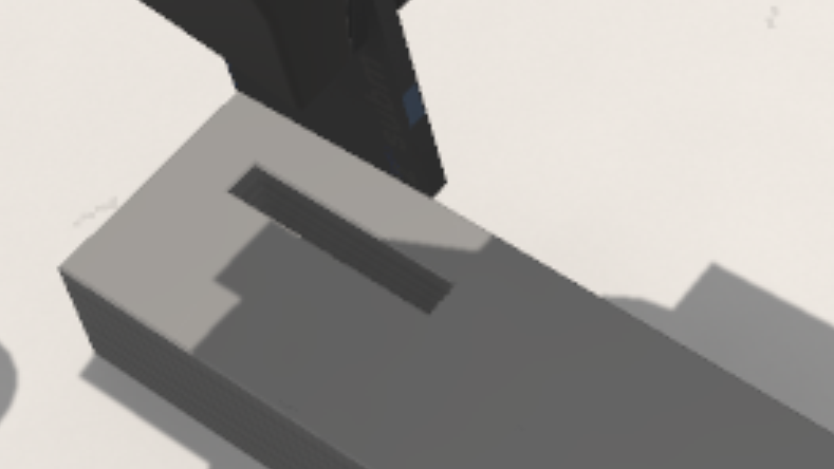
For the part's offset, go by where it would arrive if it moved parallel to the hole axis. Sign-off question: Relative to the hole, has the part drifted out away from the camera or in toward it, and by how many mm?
In toward the camera, 3 mm
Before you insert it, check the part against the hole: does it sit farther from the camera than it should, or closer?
Closer
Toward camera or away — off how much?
3 mm toward the camera.
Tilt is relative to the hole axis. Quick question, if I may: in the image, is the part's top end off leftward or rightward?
It is off 2° leftward.
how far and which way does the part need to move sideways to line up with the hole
3 mm left
